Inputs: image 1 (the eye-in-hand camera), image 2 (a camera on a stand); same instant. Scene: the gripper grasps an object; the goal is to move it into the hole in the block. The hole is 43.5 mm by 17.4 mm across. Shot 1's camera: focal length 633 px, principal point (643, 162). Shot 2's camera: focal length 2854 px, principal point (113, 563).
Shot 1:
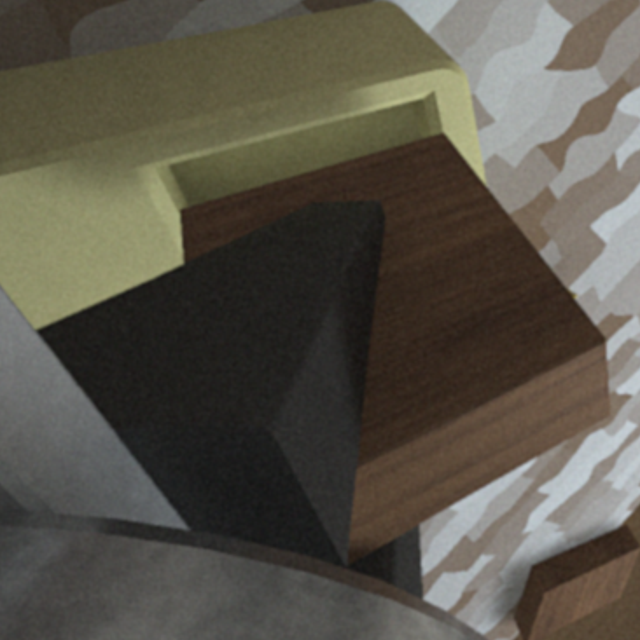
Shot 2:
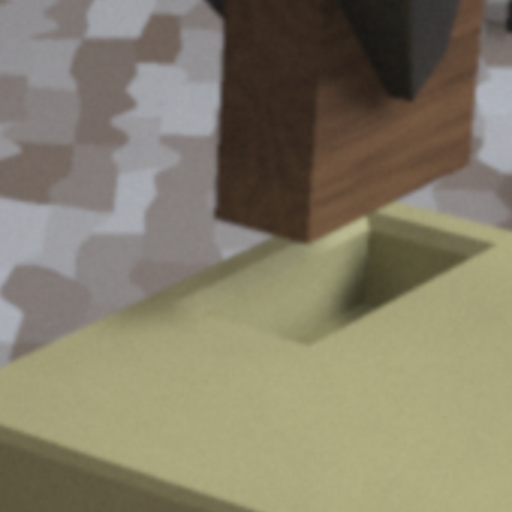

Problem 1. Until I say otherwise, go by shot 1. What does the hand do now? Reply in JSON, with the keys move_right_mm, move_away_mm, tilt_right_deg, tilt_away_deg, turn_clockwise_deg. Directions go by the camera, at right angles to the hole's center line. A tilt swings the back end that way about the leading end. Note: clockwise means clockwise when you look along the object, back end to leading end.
{"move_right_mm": -1.1, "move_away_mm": 0.5, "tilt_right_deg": 0, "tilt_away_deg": 0, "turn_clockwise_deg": 0}
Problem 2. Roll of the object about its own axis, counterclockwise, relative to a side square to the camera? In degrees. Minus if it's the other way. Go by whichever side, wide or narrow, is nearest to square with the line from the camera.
-3
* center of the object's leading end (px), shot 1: (335, 201)
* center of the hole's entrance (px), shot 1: (317, 175)
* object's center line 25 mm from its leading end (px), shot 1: (371, 288)
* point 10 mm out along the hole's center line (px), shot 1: (328, 203)
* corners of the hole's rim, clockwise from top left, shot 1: (155, 174), (426, 102), (442, 176), (198, 256)
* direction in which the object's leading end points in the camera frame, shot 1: [-0.55, -0.45, 0.70]
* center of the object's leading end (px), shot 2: (345, 192)
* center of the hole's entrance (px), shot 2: (339, 273)
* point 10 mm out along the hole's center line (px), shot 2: (343, 202)
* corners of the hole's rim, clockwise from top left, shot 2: (192, 304), (369, 216), (477, 244), (304, 337)
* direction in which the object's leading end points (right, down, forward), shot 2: [-0.03, 0.89, 0.45]
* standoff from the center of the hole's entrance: 11 mm
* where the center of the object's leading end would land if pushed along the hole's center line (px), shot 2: (340, 270)
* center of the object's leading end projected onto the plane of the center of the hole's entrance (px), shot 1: (322, 171)
